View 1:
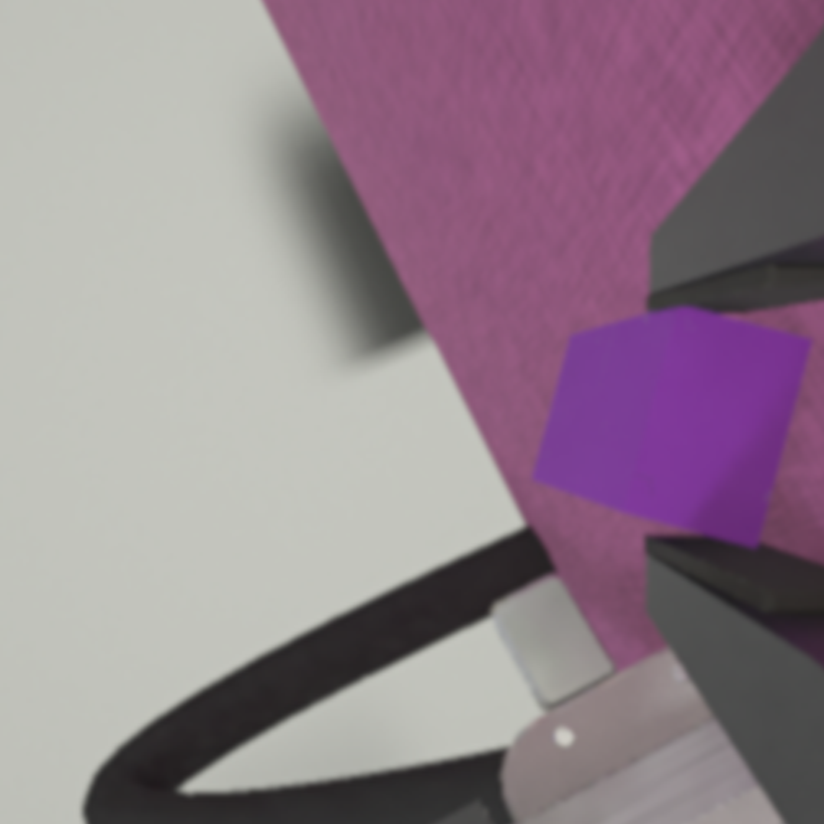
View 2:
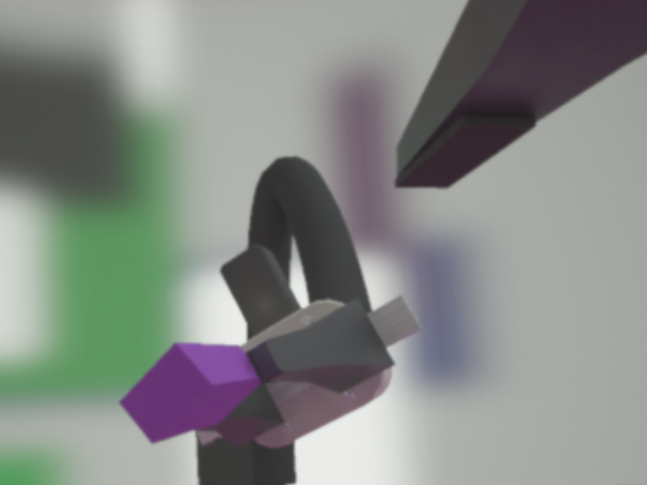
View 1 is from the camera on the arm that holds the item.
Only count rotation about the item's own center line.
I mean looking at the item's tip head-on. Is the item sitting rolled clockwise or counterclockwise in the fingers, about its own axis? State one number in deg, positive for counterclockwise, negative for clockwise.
14
